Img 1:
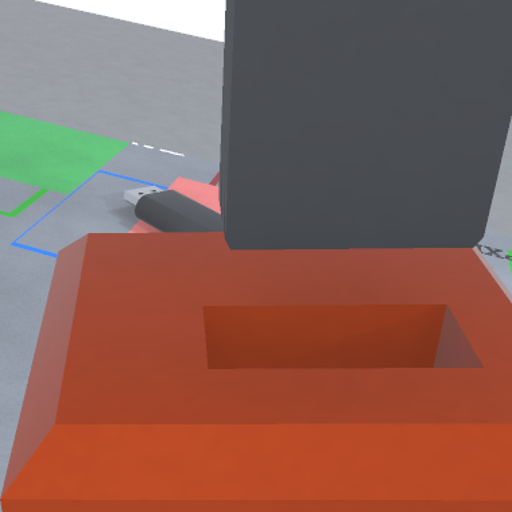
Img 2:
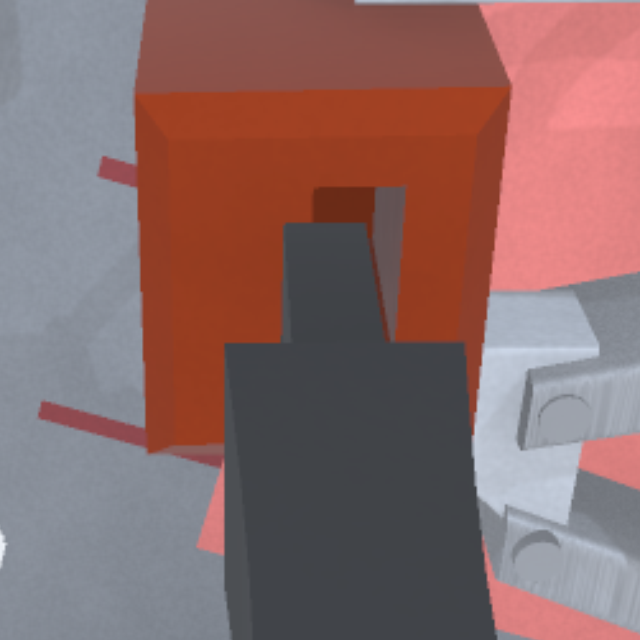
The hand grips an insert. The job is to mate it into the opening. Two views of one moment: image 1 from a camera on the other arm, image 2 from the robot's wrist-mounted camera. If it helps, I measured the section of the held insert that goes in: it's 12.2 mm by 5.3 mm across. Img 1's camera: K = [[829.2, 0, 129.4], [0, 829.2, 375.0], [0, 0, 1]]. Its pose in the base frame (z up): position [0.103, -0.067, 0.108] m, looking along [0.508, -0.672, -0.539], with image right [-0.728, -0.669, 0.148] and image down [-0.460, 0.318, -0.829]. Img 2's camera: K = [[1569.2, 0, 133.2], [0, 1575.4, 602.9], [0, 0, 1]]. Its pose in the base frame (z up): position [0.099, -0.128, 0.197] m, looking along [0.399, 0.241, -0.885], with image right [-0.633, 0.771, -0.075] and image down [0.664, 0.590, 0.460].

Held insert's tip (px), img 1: [342, 227]
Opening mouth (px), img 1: [334, 334]
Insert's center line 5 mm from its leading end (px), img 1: [354, 129]
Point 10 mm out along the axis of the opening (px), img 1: [358, 143]
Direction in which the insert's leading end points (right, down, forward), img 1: [0.03, 0.83, 0.56]
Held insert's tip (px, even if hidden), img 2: [320, 304]
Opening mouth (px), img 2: [354, 277]
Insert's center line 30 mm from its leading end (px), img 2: [347, 566]
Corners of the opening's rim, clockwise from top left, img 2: [313, 187], [406, 186], [393, 360], [307, 361]
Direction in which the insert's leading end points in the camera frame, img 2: [0.05, -0.61, 0.79]
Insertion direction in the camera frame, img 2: [0.05, -0.61, 0.79]
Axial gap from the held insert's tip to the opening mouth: 4.8 mm
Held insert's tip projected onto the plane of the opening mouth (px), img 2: [317, 273]
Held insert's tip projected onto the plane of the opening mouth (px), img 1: [331, 309]
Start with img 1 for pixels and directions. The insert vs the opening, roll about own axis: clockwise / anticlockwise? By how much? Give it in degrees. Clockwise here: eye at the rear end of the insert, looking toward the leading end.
0°
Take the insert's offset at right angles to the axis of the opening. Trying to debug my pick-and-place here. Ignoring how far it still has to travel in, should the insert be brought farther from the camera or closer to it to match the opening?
Closer
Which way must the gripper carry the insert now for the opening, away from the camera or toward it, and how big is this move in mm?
Toward the camera, 2.6 mm.
